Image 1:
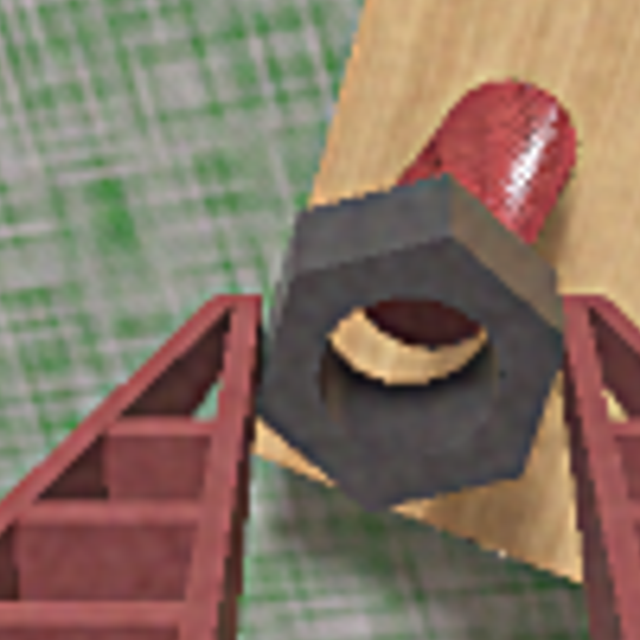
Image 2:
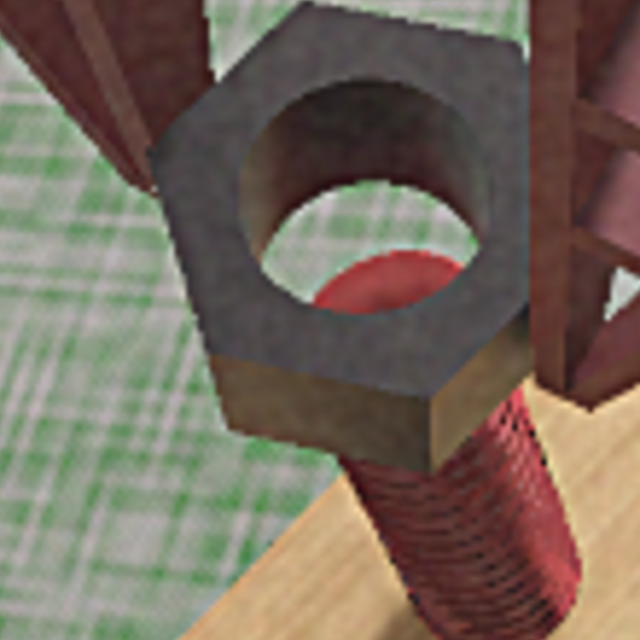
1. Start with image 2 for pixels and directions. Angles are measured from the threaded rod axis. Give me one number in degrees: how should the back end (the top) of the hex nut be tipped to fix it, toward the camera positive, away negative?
-14°
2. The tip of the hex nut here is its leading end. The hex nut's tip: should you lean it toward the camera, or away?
toward
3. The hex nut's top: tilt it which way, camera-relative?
Away from the camera.
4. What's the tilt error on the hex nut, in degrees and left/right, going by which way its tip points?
8° left
